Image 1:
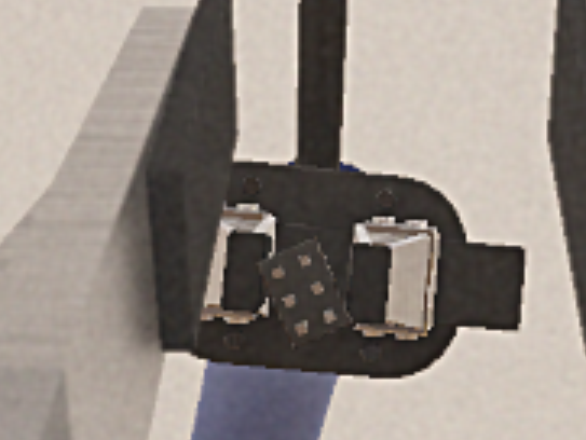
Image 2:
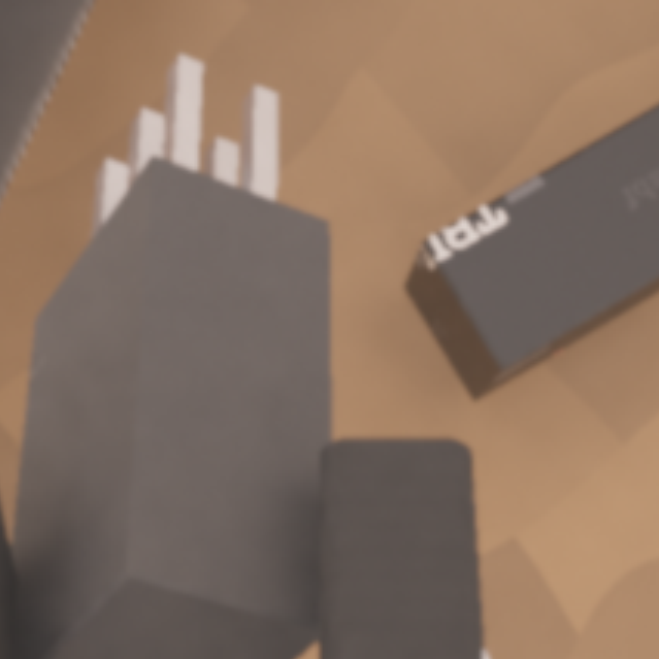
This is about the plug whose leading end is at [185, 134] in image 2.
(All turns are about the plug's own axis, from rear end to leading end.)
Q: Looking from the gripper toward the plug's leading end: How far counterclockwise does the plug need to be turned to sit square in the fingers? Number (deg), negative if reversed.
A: 29

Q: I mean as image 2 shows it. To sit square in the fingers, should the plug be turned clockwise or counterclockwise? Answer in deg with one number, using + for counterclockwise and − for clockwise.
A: 29
